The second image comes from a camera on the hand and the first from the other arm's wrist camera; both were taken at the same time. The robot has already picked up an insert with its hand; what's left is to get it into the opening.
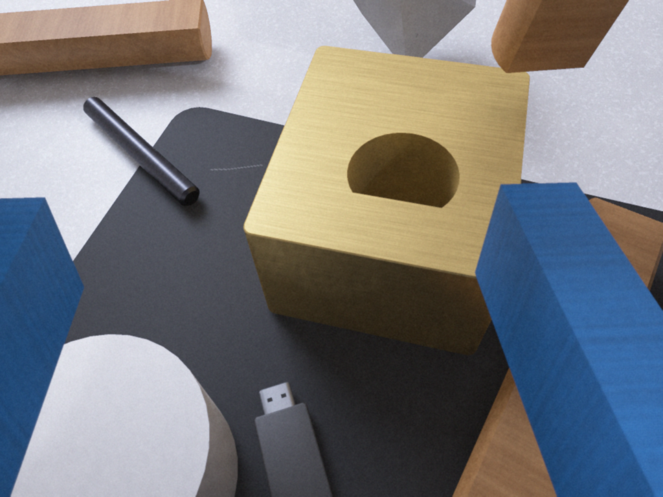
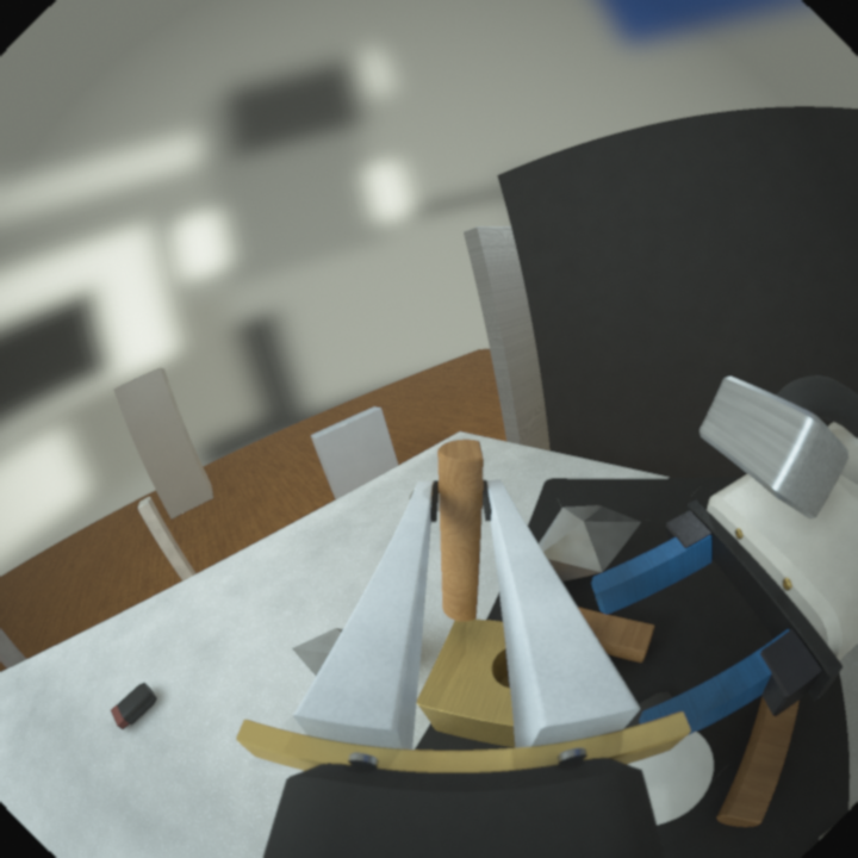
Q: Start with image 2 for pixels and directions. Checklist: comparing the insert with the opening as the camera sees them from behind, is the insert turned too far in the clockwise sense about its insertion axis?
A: No
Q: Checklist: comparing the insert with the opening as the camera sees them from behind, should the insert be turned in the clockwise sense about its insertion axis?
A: Yes
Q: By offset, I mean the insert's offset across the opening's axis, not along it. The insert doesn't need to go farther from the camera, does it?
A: No, it doesn't.
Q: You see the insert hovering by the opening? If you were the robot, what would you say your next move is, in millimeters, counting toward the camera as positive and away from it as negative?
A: +39.4 mm
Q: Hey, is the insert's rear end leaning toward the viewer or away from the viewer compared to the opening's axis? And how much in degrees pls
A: away, 1 degree
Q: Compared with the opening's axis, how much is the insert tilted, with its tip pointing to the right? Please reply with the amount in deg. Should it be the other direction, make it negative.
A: -11
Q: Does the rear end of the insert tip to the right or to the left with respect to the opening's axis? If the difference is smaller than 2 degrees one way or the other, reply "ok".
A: right
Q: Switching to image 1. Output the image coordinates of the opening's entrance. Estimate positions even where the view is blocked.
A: (402, 173)
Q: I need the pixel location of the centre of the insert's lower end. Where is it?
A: (537, 50)
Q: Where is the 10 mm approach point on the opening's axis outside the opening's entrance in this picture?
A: (406, 143)
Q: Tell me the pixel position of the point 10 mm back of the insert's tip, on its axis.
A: (554, 19)
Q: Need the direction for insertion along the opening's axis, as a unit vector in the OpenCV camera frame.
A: [0.05, 0.54, 0.84]
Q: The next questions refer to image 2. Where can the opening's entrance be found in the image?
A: (518, 666)
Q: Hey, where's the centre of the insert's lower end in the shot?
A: (463, 606)
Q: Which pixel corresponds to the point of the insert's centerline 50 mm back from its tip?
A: (465, 535)
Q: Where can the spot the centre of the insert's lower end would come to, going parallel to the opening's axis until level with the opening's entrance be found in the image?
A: (467, 618)
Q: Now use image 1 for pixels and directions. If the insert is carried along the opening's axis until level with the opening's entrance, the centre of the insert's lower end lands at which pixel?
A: (525, 87)
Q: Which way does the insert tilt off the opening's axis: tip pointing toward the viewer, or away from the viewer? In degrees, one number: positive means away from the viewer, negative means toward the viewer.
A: 9
